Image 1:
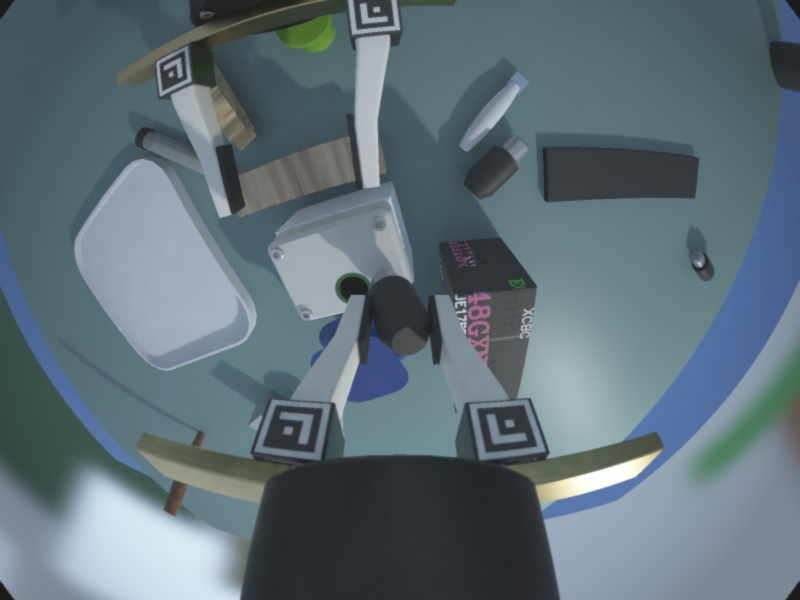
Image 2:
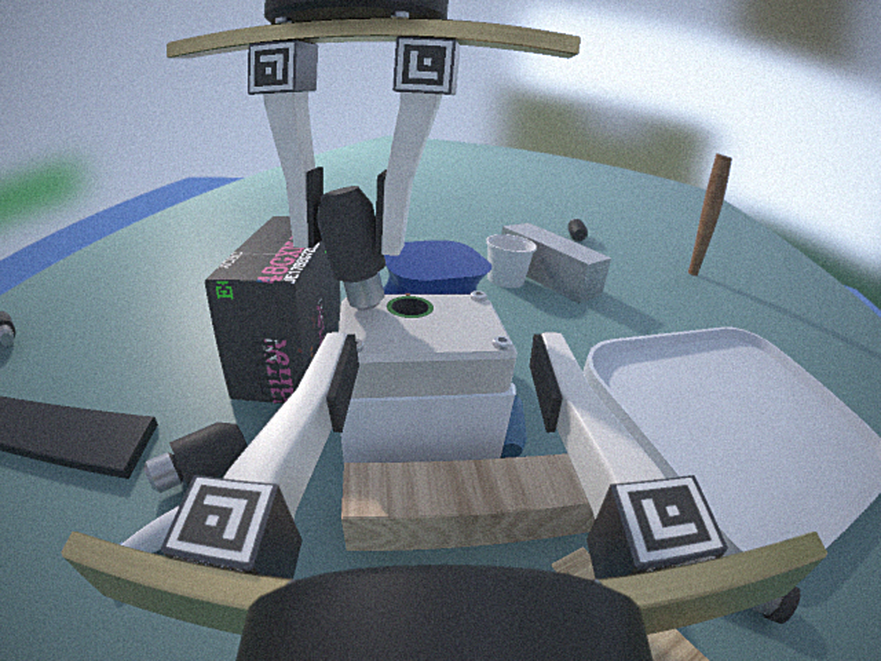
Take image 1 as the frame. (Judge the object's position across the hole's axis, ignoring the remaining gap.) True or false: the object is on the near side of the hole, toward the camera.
True
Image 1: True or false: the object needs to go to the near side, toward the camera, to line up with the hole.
False
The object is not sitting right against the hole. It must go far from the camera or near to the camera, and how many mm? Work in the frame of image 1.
Far from the camera, by 8.8 mm.
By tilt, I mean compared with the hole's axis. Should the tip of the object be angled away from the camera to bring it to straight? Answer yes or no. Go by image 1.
no
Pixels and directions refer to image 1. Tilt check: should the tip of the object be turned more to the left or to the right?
right
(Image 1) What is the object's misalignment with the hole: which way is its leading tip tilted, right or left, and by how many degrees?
Left, 14 degrees
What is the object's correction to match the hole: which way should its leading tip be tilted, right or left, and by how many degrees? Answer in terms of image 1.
Right, 14 degrees
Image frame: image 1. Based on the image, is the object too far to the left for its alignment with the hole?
No
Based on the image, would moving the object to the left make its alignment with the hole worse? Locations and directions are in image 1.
No
